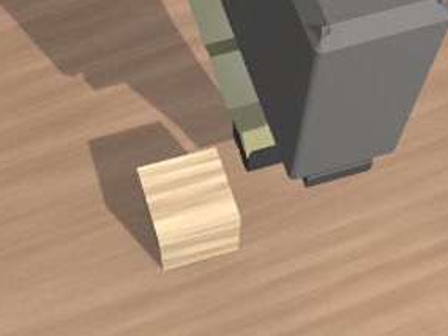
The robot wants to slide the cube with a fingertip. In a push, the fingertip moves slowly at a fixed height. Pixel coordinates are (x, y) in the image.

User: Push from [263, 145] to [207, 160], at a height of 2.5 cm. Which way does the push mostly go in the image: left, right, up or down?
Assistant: left

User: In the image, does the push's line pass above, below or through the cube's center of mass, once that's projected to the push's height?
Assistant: Above it

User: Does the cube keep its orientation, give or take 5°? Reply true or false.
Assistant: false
